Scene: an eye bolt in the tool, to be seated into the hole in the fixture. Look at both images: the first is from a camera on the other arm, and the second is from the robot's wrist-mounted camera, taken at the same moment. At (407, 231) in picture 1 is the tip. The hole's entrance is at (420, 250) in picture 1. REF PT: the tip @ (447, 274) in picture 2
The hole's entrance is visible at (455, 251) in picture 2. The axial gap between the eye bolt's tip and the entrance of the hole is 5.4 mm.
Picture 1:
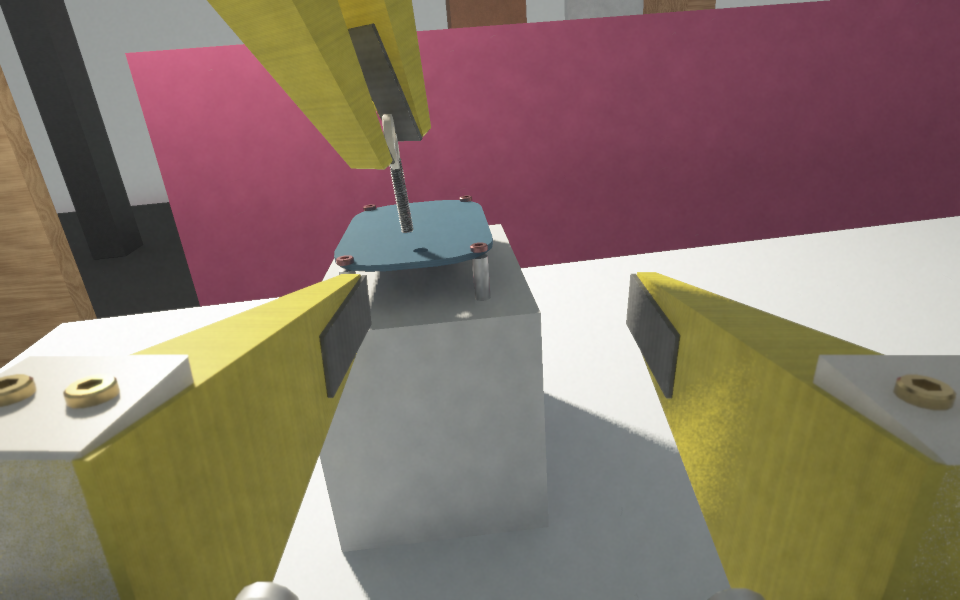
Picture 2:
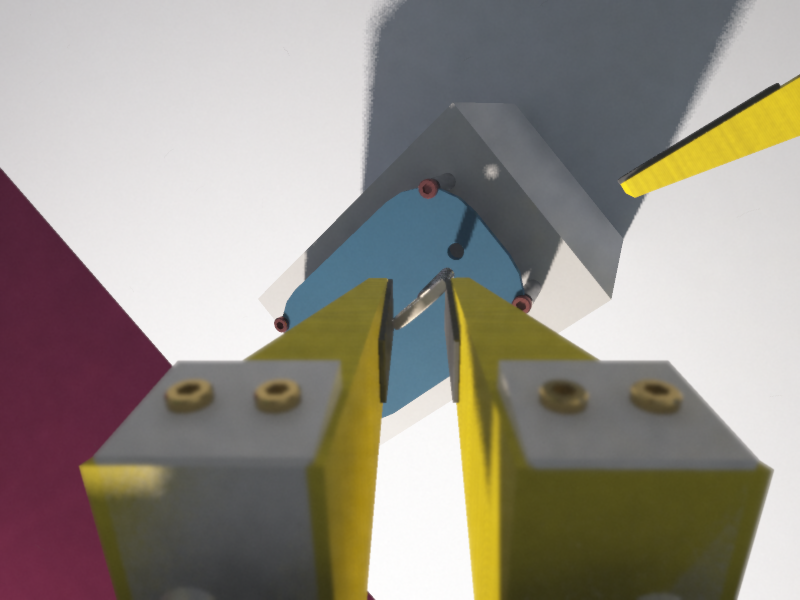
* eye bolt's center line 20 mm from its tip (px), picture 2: (428, 295)

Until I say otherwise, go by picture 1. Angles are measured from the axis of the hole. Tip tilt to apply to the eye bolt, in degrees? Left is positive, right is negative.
+3°

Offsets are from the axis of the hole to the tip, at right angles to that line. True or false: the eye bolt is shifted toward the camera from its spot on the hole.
False

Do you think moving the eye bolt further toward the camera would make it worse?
No
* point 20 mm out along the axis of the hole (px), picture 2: (430, 269)
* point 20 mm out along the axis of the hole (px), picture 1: (413, 186)
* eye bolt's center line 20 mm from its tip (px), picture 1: (396, 168)
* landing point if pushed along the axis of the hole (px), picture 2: (453, 269)
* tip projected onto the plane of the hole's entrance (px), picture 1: (409, 247)

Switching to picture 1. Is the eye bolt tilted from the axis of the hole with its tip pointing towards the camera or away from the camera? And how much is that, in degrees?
4° away

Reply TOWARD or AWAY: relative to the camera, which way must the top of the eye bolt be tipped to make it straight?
AWAY
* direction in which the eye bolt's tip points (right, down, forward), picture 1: [0.11, 0.88, 0.46]
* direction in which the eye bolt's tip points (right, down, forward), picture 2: [0.31, -0.30, 0.90]

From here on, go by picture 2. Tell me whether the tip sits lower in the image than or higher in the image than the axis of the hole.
lower
